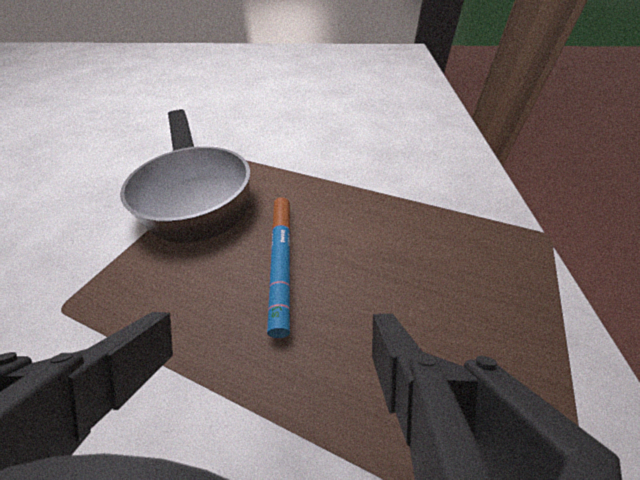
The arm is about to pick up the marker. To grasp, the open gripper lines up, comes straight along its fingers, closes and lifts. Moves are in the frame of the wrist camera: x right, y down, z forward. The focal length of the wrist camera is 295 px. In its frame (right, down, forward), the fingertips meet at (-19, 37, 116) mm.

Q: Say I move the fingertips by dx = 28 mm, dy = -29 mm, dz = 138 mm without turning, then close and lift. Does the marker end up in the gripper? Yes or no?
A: No
